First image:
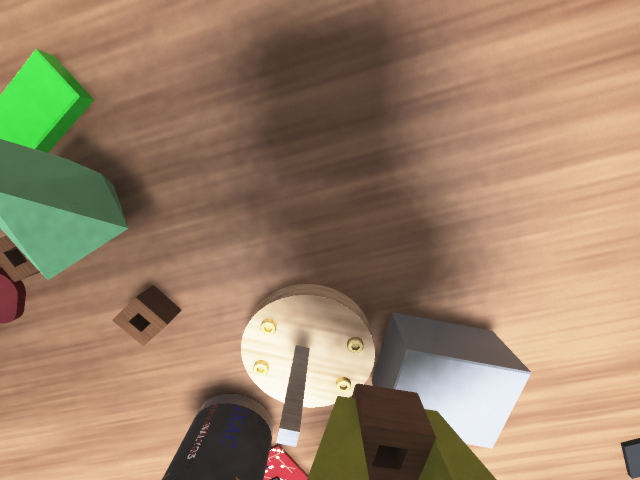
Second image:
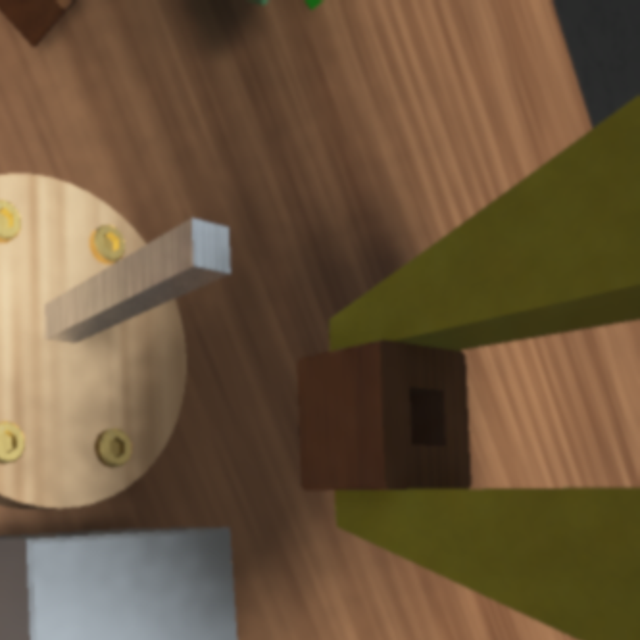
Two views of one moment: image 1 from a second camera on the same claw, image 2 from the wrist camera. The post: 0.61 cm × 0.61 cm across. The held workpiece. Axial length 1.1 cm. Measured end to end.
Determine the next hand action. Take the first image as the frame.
Tilt the held workpiece's rear end 2° left, pivoting on its leading end. Move the held workpiece 25.7 mm left and 14.0 mm away from the camera. Then guide it straight on.
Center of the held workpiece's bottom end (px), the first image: x=379, y=411
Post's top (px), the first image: x=287, y=437
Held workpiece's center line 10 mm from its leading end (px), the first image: x=388, y=450
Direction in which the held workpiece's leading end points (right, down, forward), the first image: [0.00, -0.29, 0.96]
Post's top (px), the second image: x=211, y=246
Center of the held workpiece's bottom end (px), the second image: x=341, y=426
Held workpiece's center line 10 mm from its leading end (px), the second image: x=415, y=418
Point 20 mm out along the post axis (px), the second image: x=353, y=172
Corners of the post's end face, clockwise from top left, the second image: x=191, y=218, x=228, y=227, x=230, y=273, x=193, y=265
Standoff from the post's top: 2.5 mm
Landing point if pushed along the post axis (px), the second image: x=325, y=428
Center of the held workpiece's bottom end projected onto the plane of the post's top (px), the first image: x=377, y=403
